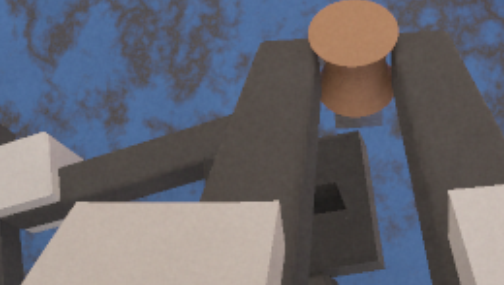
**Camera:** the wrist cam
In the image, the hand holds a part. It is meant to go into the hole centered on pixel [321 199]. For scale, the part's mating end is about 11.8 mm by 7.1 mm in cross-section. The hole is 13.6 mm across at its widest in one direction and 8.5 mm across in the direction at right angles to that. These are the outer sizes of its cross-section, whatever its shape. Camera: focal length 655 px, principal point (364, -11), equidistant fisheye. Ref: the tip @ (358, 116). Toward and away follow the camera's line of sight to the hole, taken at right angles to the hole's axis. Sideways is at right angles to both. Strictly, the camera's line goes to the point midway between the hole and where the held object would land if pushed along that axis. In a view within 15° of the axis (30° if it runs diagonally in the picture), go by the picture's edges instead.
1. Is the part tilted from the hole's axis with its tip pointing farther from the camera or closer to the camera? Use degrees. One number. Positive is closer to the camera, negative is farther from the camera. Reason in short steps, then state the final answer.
Tip at (358, 116)
30 mm back along its center line: (354, 45)
If it were straight, that would be at (334, 62)
The difference has a component of 6.0 px farther from the camera
At about 4.02 px/mm, that's 6.0 / 4.02 = 1.5 mm
Its rear end leans asin(1.5 / 30) = 3° that way, so its tip points closer to the camera
So: 3
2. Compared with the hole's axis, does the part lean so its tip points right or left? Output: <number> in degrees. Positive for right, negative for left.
-11
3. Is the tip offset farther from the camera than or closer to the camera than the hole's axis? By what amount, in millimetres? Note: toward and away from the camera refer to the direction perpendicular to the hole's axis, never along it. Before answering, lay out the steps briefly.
Tip at (358, 116), hole at (321, 199)
Gap along the axis ≈ 24.6 mm
Pushed straight in, it lands at (373, 148)
Its miss has a component of 15.8 px farther from the camera
Scale that way ≈ 3.26 px/mm
Offset = 15.8 / 3.26 = 4.8 mm
So: 4.8 mm farther
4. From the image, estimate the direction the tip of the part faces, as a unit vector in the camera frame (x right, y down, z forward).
[0.03, 0.67, 0.74]
